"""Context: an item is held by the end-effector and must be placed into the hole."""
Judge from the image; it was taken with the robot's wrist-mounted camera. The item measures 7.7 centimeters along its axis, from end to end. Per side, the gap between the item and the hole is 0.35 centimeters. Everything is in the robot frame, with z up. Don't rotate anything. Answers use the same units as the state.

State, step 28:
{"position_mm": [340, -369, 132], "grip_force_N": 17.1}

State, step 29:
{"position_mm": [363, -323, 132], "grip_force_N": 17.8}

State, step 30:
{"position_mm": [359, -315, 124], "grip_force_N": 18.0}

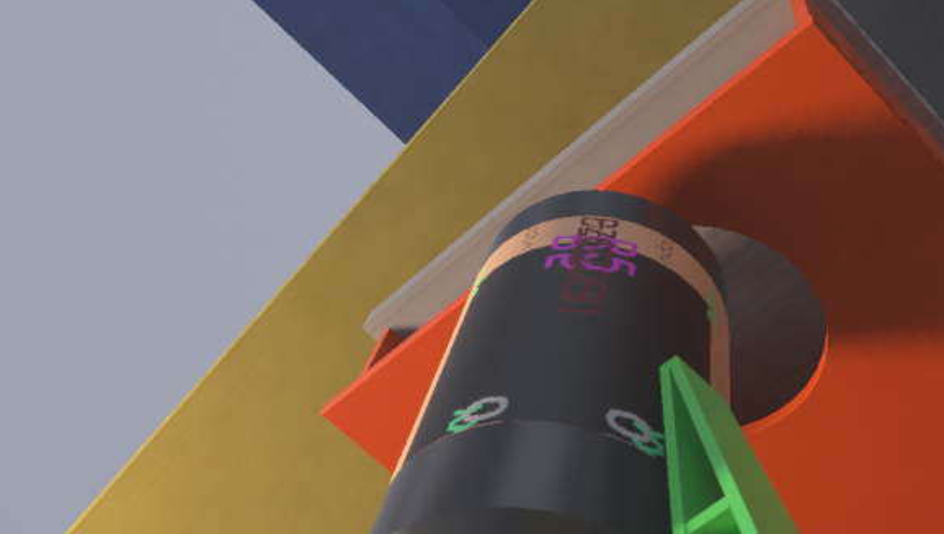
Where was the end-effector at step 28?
[340, -369, 132]
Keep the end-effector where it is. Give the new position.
[359, -315, 124]
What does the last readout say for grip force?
18.0 N
